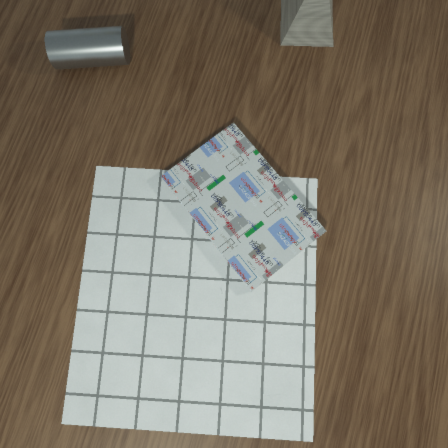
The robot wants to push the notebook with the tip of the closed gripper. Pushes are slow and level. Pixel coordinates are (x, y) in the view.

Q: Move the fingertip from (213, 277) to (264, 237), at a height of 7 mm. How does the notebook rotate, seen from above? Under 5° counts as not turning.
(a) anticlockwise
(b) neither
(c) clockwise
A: a
